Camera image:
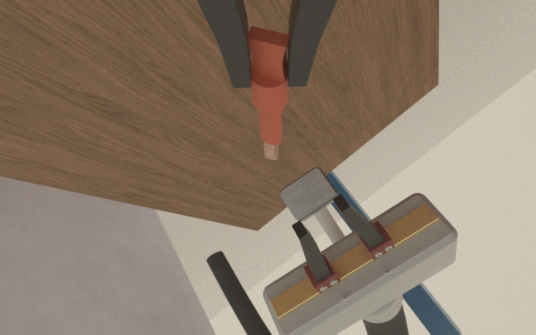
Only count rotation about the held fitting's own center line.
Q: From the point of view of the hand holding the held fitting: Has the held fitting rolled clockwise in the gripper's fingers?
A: Yes
